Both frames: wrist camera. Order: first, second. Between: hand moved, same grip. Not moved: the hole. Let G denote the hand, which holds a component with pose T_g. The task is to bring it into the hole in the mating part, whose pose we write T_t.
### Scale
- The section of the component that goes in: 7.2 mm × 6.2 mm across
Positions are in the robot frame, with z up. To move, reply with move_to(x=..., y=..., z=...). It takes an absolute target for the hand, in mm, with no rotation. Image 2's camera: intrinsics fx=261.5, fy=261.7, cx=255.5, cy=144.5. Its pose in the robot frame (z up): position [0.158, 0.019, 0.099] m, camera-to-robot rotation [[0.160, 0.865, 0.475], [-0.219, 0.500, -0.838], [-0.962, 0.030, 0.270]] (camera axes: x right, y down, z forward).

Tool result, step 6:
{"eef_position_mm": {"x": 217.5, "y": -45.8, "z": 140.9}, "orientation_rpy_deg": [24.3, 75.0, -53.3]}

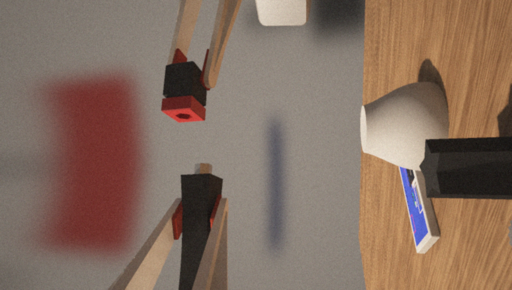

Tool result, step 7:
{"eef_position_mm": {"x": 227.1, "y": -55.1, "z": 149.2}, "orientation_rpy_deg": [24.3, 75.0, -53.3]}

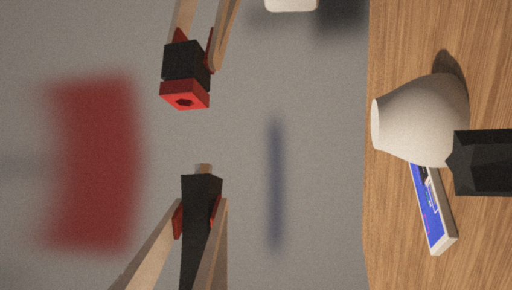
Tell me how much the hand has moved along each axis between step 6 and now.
{"x": 9.6, "y": -9.3, "z": 8.3}

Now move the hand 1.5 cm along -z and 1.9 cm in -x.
move_to(x=208.1, y=-55.1, z=134.2)
